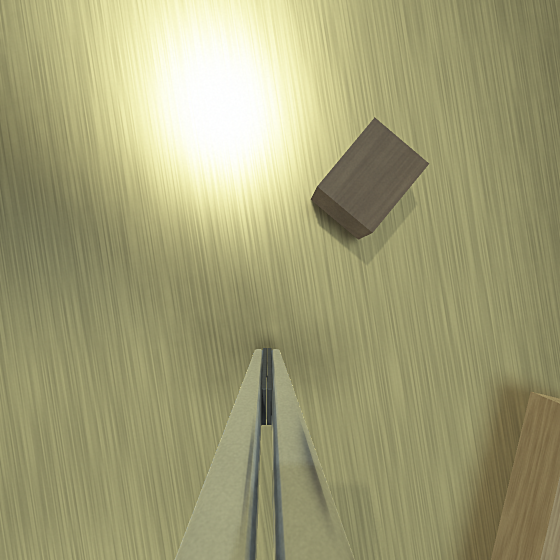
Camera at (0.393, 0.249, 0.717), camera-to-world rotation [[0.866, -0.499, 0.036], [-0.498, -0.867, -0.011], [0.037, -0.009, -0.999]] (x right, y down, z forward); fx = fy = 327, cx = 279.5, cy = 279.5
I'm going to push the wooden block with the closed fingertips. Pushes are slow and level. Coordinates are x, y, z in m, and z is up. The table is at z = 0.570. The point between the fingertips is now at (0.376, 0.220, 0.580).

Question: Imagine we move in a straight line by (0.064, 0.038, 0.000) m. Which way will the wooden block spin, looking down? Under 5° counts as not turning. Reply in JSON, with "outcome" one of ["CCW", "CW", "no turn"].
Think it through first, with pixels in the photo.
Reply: The push goes from (267, 362) to (352, 207).
In the photo, it goes mostly up.
The center of mass is at (366, 182).
The push's line passes through the center of mass.
Pushing up, through the center of mass, slides it with almost no turn.
Answer: {"outcome": "no turn"}

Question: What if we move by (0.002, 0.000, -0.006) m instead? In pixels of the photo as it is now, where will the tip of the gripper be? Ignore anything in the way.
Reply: (271, 357)

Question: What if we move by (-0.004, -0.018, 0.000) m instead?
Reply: (280, 403)

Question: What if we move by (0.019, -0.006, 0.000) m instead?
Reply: (314, 351)
